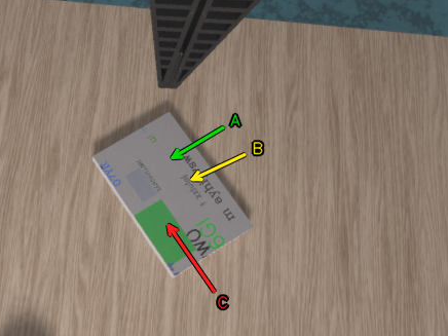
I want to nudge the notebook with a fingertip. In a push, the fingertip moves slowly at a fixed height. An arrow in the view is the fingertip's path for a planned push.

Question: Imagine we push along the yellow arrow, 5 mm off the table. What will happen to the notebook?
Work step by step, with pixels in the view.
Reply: The push goes from (244, 154) to (192, 179).
In the view, it goes mostly left.
The center of mass is at (170, 192).
The push's line passes through the center of mass.
Pushing left, through the center of mass, slides it with almost no turn.
Answer: It slides along with almost no turn.
